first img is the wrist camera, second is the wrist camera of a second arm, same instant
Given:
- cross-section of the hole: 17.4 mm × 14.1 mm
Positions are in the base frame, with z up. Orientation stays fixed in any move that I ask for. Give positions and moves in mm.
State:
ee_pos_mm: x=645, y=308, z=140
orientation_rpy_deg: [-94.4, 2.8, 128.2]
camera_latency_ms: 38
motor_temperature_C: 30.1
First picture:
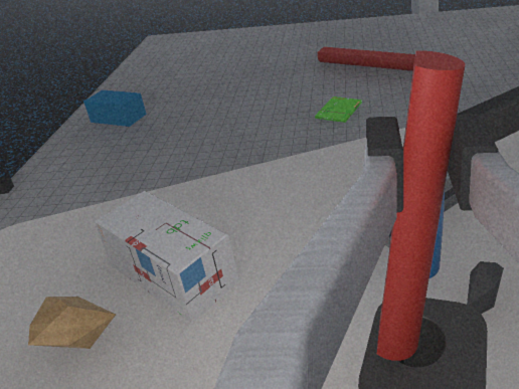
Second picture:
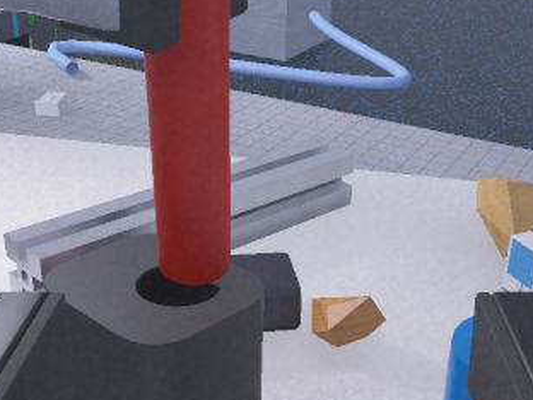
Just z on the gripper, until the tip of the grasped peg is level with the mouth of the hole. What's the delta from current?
x=0, y=0, z=-2
